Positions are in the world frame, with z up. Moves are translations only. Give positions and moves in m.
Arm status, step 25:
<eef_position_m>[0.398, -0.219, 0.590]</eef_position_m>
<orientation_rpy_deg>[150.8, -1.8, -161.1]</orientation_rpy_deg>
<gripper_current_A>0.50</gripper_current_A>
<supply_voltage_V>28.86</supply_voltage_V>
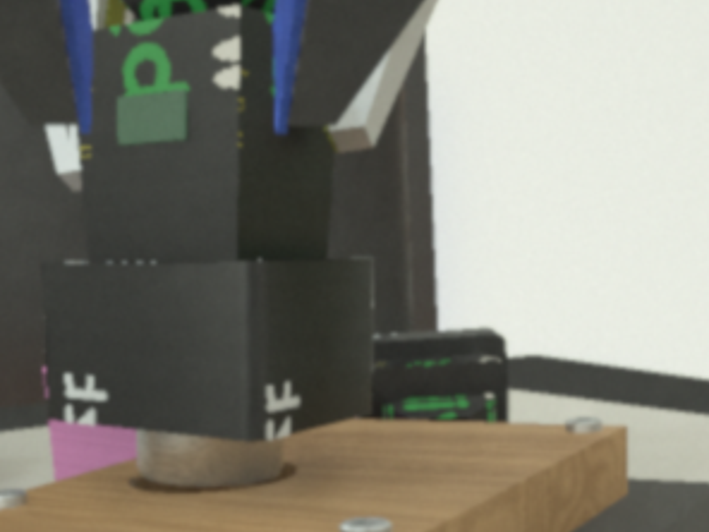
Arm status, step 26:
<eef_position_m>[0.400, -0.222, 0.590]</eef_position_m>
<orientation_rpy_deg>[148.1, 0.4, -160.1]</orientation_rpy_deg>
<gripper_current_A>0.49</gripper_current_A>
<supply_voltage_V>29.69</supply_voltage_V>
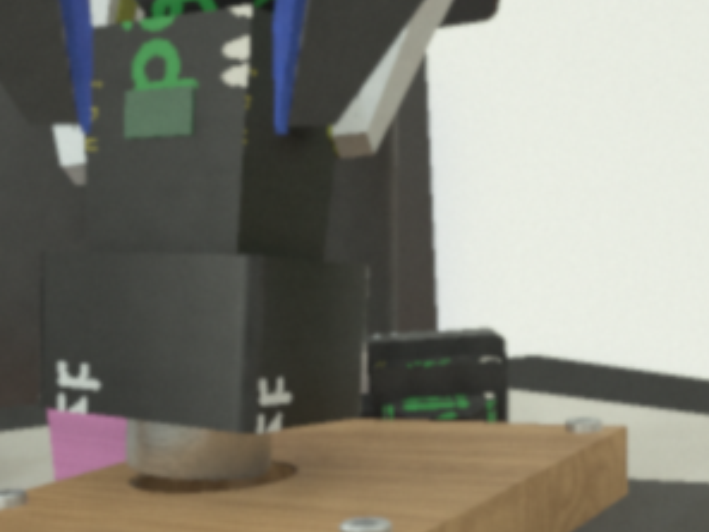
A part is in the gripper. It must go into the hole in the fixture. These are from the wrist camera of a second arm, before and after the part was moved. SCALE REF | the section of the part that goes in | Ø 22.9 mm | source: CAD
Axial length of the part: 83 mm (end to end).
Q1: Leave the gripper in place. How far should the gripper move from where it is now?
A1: [0.000, 0.000, 0.000]
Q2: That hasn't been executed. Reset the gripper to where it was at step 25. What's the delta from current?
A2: [-0.002, 0.003, 0.000]
